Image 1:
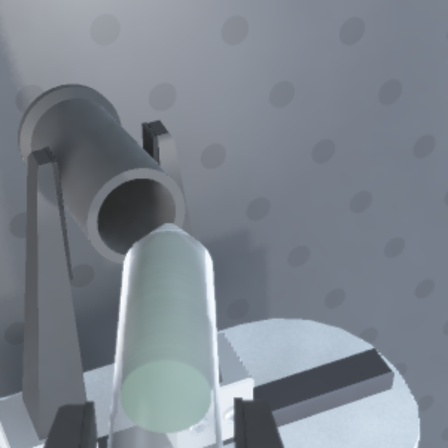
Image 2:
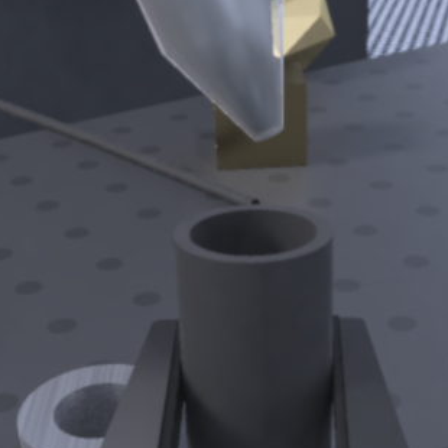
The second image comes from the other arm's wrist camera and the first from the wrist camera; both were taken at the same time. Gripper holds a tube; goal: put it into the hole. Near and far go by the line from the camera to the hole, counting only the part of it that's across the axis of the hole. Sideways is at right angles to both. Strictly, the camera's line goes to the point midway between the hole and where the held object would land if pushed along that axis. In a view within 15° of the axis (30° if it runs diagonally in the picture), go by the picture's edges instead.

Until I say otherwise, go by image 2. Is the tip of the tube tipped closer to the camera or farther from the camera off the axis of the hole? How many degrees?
1° closer

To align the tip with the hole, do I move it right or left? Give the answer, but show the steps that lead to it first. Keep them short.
Tip at (268, 133), hole at (253, 231)
Gap along the axis ≈ 9.5 mm
Pushed straight in, it lands at (270, 226)
Its miss has a component of 17.5 px right
Scale that way ≈ 10.02 px/mm
Offset = 17.5 / 10.02 = 1.7 mm
Answer: Left

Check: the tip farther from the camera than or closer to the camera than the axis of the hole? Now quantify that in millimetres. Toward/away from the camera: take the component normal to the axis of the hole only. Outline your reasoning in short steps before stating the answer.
Image 2: tip at (268, 133), hole at (253, 231)
Image 1: tip at (168, 232), hole at (137, 217)
Let g be the gap along the axis, d the offset away from image 2's camera, and s the offset to the right in image 2
s ≈ 1.7 mm
In image 2 it looks 9.3 mm out along the axis: 0.93 g + 0.36 d = 9.3
In image 1 it looks 4.6 mm out along the axis: 0.52 g - 0.76 d + 0.38 s = 4.6
Solving: g = 9.5 mm, d = 1.3 mm
Answer: 1.3 mm farther

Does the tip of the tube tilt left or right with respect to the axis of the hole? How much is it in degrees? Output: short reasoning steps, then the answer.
Tip at (268, 133)
10 mm back along its center line: (226, 35)
If it were straight, that would be at (266, 27)
The difference has a component of 40.1 px left
At about 10.85 px/mm, that's 40.1 / 10.85 = 3.7 mm
Its rear end leans asin(3.7 / 10) = 22° that way, so its tip points right
Answer: 22° right
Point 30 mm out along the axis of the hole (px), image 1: (215, 311)
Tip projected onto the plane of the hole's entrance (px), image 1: (146, 206)

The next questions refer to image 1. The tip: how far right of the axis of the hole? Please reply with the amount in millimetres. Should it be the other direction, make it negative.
2.2

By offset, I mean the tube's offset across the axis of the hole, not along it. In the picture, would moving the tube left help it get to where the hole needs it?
Yes
